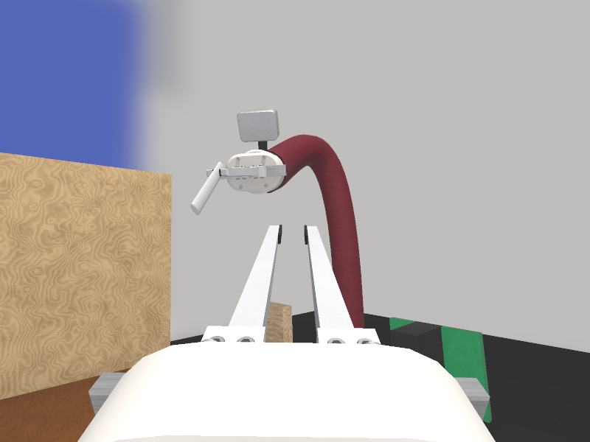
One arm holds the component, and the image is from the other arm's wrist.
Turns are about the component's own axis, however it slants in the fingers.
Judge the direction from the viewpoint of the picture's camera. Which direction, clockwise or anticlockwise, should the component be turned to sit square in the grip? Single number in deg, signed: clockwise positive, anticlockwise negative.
9
